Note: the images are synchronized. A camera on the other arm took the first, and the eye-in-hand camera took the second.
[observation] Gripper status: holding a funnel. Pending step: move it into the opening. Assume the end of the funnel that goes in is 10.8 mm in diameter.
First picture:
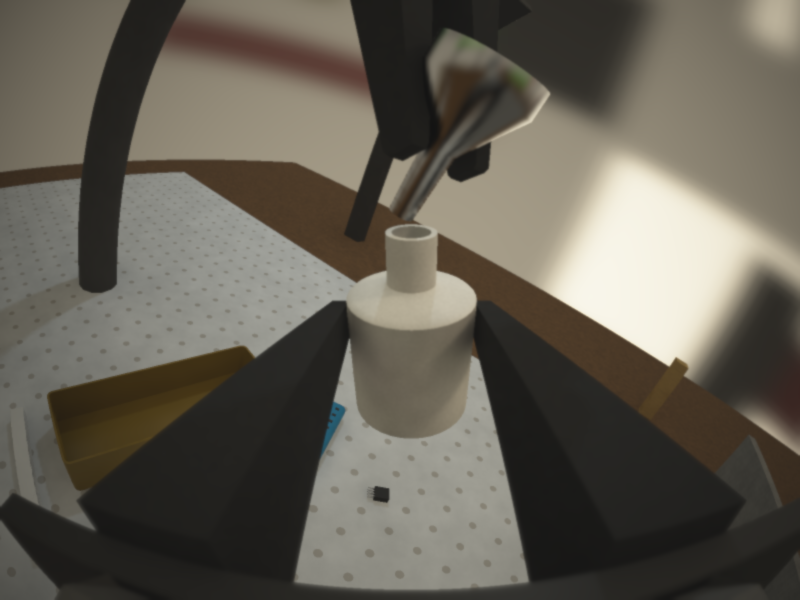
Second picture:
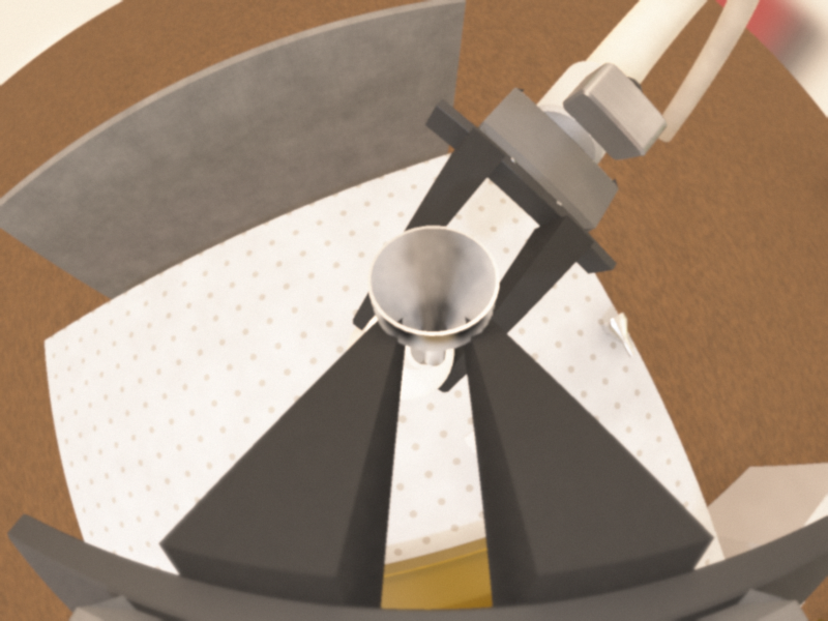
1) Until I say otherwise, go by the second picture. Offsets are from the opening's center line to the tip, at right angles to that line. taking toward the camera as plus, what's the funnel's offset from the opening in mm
-2 mm

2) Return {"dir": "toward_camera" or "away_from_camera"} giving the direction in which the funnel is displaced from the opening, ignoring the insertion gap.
{"dir": "away_from_camera"}

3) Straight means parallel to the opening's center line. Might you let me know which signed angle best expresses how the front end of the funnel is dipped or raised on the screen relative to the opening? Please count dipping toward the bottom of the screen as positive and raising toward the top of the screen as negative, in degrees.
+24°

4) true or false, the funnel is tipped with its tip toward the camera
false
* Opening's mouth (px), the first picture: [411, 232]
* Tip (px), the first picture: [401, 213]
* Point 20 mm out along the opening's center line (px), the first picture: [411, 170]
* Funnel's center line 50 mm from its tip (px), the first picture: [485, 76]
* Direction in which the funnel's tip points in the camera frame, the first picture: [-0.48, 0.72, 0.50]
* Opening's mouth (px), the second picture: [425, 349]
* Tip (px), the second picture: [434, 356]
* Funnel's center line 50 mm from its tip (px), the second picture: [433, 286]
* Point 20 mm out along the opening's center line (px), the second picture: [443, 347]
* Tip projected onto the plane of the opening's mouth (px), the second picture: [429, 356]
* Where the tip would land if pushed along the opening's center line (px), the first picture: [401, 230]
